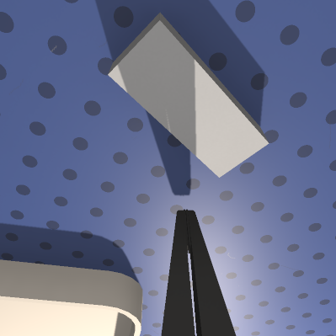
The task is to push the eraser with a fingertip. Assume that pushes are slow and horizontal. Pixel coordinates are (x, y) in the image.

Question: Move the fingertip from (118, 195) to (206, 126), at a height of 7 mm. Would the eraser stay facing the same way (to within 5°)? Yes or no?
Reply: No

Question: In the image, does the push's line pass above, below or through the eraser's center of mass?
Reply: Below it

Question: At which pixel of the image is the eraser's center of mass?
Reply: (192, 103)

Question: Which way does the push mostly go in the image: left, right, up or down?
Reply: right
